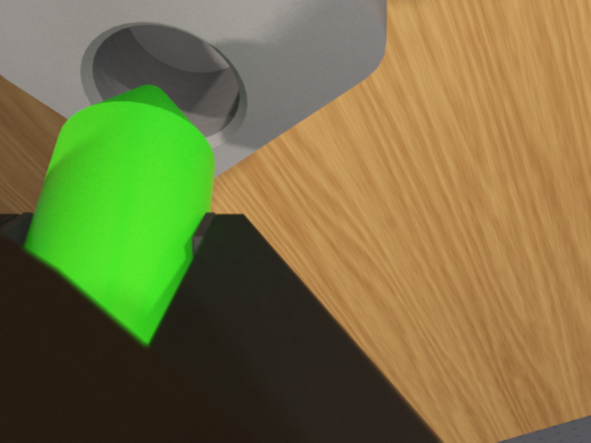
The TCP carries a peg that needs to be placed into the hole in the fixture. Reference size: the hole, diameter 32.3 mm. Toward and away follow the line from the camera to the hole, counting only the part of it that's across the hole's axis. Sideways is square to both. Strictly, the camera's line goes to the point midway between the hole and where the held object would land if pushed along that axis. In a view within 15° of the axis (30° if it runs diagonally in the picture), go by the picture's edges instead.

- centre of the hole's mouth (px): (164,94)
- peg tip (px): (150,96)
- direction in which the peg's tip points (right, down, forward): [0.00, -0.80, 0.60]
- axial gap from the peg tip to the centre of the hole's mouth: 4.3 mm
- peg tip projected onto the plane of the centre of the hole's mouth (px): (155,83)
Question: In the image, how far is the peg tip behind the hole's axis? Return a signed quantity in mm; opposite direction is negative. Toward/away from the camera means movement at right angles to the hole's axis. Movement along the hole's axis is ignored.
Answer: -2.1
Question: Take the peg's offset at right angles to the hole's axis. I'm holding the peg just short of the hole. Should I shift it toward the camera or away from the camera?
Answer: I should shift it away from the camera.
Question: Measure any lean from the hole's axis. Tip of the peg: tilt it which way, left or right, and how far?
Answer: 5° to the right
